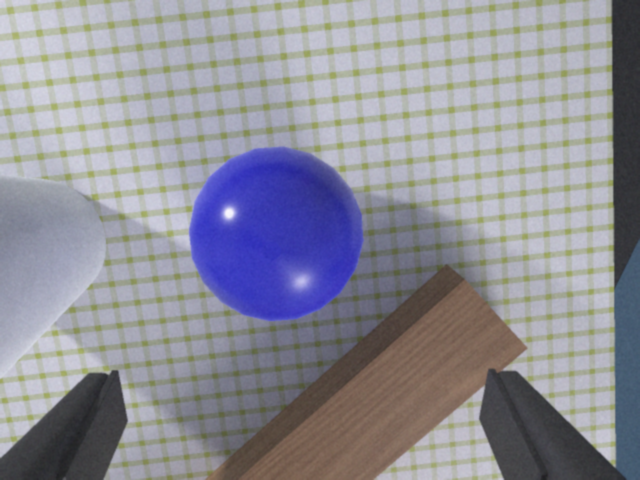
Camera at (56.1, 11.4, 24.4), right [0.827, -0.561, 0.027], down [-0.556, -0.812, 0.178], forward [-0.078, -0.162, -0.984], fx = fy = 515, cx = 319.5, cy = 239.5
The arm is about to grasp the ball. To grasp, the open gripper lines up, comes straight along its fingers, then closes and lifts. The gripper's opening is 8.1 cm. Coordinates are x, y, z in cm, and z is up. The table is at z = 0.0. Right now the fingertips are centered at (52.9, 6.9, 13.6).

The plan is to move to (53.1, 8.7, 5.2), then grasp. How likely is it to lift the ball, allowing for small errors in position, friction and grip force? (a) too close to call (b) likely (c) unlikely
a
